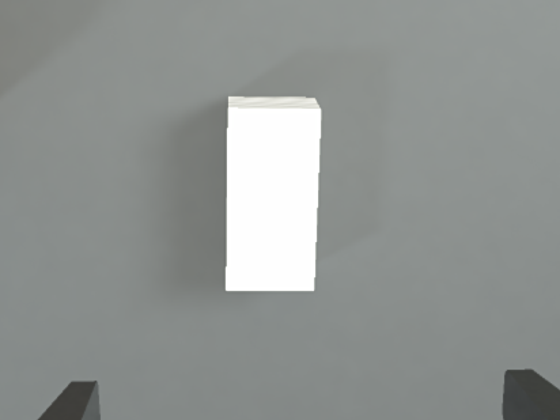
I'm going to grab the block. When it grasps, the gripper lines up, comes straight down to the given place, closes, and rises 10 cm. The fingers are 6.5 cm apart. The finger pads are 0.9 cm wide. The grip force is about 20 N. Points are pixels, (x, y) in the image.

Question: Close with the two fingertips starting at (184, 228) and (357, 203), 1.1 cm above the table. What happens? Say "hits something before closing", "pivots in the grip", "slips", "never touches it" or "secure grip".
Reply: secure grip
